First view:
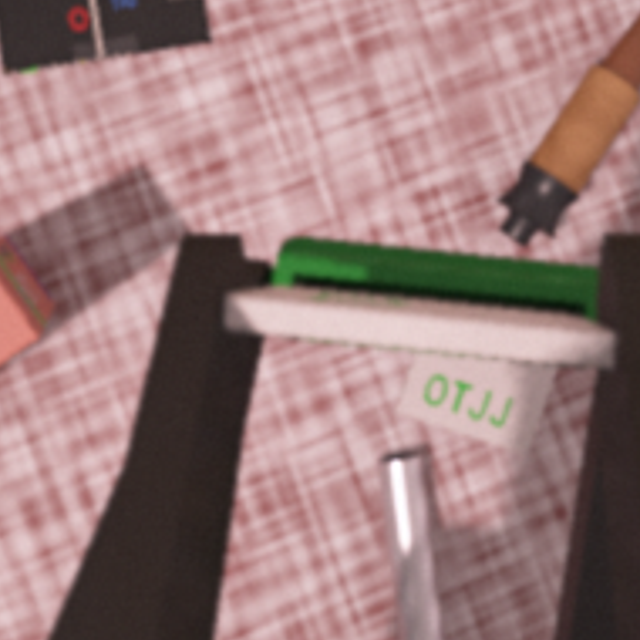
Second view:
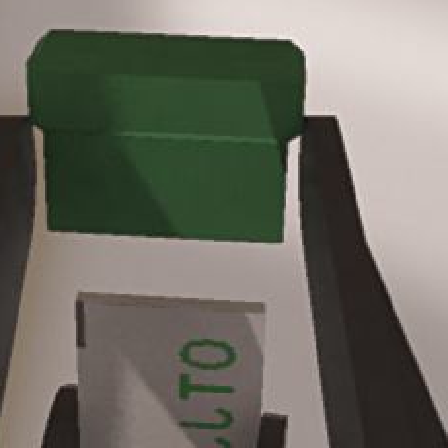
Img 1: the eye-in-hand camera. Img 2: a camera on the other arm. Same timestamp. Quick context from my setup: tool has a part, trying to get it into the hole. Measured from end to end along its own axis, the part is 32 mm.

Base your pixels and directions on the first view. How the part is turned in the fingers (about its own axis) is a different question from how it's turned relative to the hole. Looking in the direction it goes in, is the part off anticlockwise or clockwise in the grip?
clockwise

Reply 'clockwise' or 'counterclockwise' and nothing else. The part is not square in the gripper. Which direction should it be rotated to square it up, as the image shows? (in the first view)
counterclockwise

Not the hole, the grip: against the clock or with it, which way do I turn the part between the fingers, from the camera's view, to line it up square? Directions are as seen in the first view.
against
